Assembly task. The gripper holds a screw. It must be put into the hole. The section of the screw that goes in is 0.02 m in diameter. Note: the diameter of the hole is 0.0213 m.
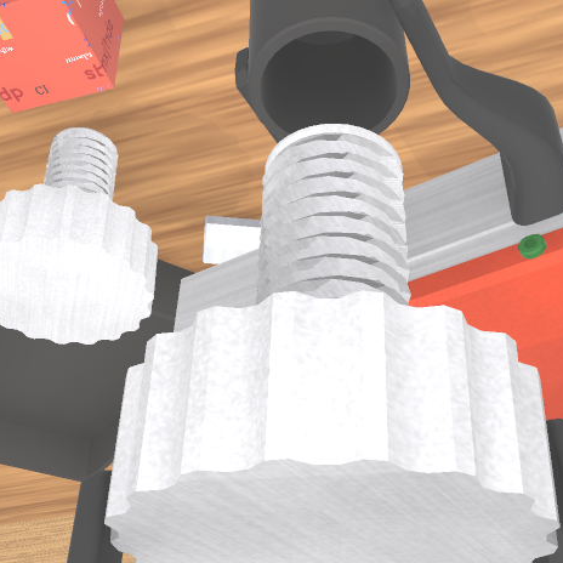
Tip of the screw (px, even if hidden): [333, 171]
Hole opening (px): [328, 90]
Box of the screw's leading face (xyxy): [269, 124, 398, 213]
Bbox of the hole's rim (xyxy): [260, 31, 397, 142]
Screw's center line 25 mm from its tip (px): [332, 321]
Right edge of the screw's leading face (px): [398, 169]
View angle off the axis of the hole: 39 deg
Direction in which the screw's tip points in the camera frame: [0.02, -0.86, 0.51]
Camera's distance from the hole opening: 13.8 cm
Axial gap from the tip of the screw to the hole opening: 19.6 mm
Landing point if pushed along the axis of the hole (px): [328, 80]
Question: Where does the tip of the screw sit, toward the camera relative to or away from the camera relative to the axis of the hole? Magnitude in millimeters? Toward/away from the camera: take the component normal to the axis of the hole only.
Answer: Toward, 1.8 mm
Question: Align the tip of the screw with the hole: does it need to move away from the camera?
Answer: Yes
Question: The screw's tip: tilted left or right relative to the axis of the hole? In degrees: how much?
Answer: Right, 3 deg
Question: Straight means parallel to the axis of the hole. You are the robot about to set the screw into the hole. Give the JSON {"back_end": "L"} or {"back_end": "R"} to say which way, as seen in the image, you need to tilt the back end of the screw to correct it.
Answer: {"back_end": "R"}
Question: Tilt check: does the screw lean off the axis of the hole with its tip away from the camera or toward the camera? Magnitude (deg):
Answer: Toward, 3 deg
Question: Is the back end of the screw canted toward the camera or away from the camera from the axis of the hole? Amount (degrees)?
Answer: Away, 3 deg
